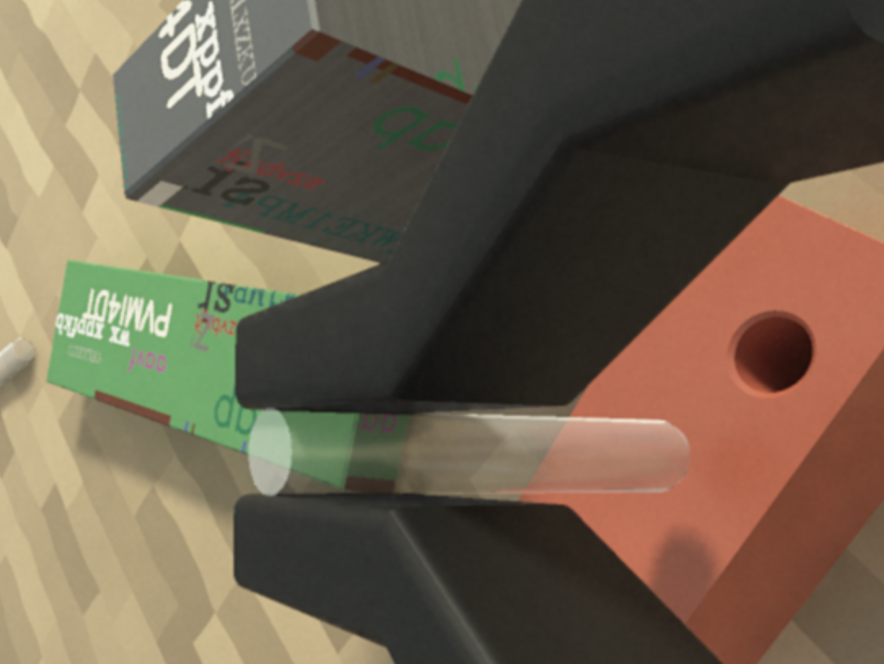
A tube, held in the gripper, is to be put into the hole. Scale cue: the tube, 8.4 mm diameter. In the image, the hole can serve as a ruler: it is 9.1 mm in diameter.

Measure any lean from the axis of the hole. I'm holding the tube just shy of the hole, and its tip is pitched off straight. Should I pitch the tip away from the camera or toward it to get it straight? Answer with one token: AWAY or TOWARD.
AWAY
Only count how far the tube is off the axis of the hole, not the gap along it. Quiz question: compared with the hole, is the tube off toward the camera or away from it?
Away from it
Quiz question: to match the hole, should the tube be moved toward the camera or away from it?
Toward it
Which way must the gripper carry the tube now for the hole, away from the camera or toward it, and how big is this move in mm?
Toward the camera, 4.7 mm.
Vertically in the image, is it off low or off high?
Low
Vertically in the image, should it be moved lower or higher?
Higher
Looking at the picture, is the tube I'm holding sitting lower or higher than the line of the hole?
lower
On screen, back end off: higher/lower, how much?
Lower, 6°
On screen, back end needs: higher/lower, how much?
Higher, 6°
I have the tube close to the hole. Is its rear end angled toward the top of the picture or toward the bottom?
Bottom
